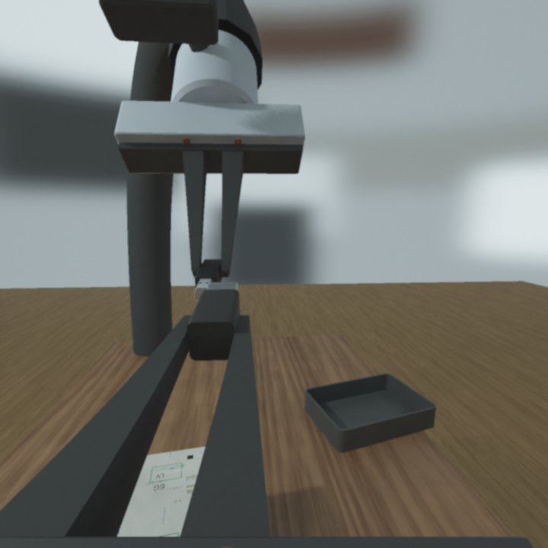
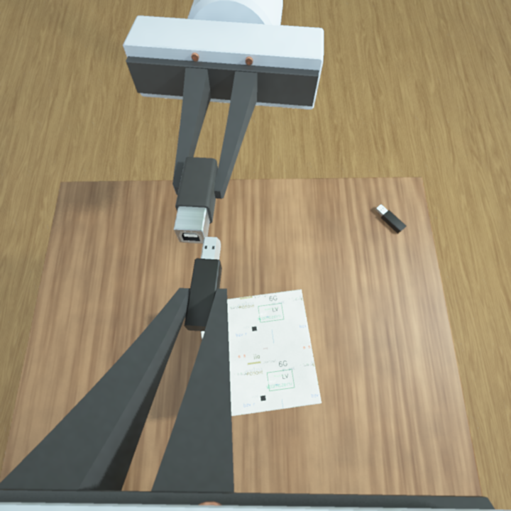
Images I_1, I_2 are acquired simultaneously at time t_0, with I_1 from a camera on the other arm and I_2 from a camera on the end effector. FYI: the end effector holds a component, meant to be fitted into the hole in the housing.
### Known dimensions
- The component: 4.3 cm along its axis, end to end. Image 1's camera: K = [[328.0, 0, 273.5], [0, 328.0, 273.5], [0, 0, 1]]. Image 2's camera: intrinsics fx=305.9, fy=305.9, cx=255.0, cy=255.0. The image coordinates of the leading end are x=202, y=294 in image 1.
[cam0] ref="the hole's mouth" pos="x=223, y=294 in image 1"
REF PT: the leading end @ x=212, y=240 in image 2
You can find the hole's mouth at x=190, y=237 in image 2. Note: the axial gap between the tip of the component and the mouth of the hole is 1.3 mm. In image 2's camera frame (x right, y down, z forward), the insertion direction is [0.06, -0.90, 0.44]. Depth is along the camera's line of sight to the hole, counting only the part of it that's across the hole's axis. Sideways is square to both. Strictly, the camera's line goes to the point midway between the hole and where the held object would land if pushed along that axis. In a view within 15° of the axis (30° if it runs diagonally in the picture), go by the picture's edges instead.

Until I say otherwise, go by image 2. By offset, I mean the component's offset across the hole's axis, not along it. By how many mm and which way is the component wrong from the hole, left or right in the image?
10 mm right
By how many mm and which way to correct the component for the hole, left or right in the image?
10 mm left
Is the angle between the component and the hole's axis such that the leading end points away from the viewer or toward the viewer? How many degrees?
0°
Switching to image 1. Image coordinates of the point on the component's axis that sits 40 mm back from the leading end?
x=213, y=268
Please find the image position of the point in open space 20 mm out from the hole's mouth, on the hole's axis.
x=227, y=280
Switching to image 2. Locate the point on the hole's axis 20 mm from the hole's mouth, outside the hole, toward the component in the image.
x=183, y=274
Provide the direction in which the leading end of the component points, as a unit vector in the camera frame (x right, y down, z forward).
[0.06, -0.90, 0.44]
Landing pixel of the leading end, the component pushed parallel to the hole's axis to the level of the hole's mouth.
x=212, y=238
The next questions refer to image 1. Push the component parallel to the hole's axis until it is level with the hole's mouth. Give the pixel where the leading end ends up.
x=202, y=295
